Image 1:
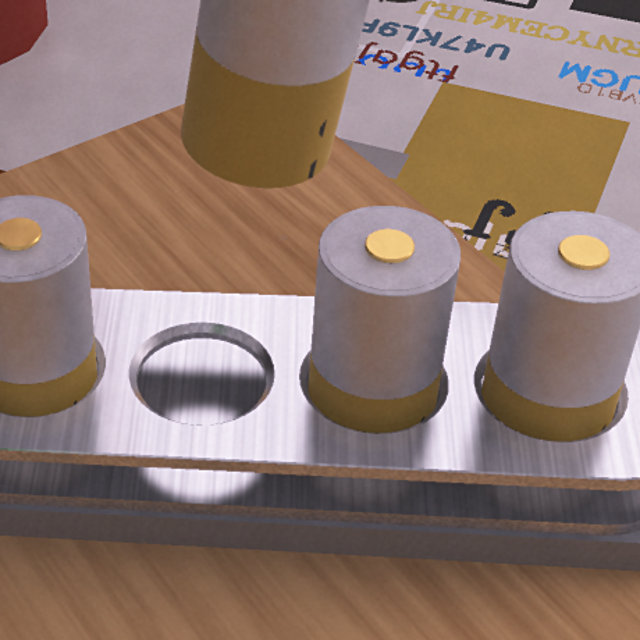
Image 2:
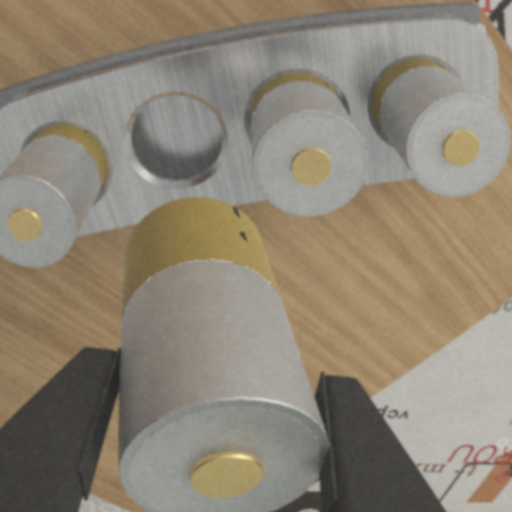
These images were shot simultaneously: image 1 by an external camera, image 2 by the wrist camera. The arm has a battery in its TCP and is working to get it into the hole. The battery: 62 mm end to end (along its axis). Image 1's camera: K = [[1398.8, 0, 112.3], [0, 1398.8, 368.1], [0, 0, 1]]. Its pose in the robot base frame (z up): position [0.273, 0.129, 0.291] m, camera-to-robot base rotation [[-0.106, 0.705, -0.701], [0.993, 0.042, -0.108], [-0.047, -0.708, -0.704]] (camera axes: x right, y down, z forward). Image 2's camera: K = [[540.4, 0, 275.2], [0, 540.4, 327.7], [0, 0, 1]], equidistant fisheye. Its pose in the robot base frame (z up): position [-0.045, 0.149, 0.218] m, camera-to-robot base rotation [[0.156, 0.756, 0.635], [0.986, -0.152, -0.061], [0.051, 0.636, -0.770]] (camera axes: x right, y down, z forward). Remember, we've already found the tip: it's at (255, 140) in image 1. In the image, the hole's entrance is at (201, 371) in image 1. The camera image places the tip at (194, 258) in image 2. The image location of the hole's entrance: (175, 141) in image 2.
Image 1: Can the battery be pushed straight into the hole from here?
Not yet. Tilt the battery's back end 8 deg to the left and 2 deg further from the camera, pivoting on its tip. Move the battery 12 mm to the left and 5 mm further from the camera. Then push it straight in.
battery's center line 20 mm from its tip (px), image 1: (270, 64)
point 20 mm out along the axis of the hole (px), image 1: (201, 315)
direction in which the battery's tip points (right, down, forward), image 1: [-0.09, 0.67, 0.74]
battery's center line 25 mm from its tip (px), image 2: (203, 324)
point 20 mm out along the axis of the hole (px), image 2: (168, 162)
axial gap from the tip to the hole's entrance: 77 mm
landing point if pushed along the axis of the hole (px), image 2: (211, 146)
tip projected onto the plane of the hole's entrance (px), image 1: (247, 386)
